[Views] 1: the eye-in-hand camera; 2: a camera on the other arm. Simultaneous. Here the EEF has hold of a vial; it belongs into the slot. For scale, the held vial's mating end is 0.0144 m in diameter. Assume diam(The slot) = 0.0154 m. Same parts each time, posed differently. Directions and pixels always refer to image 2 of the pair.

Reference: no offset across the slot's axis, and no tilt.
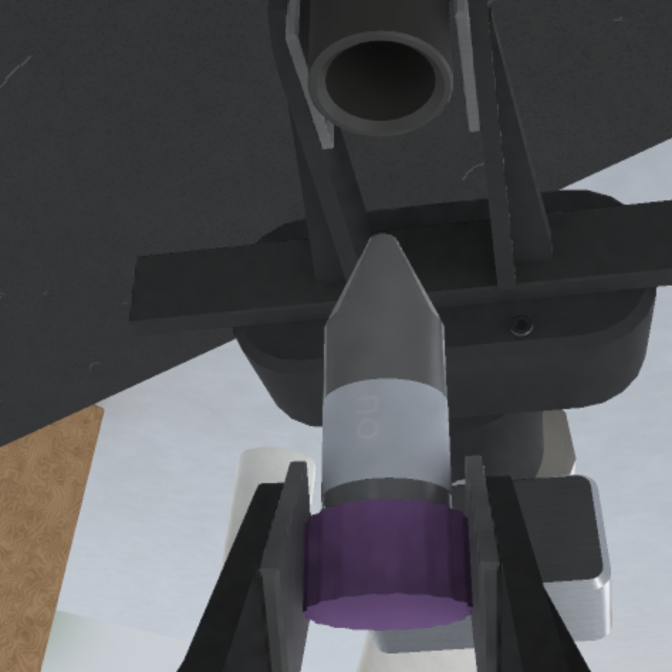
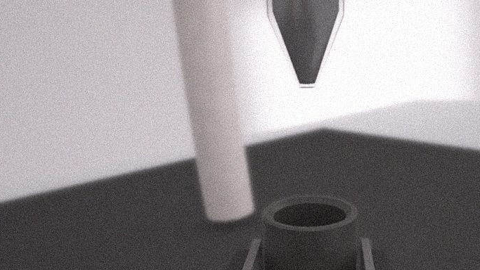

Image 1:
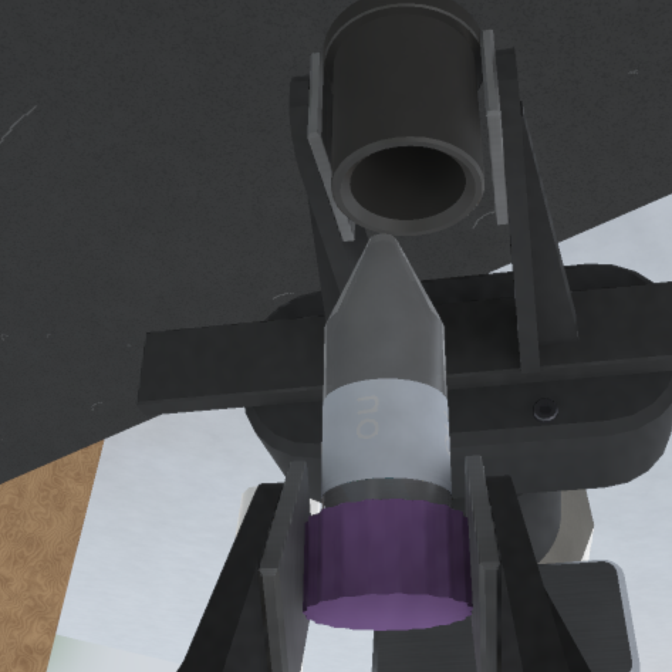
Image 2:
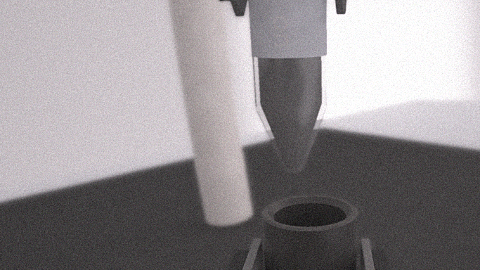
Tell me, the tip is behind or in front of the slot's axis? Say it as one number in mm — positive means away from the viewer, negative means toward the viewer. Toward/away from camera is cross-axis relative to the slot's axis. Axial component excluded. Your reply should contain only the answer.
1.5
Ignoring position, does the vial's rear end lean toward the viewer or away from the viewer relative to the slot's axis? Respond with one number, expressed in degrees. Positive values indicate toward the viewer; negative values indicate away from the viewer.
1.2
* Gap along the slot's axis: 8.6 mm
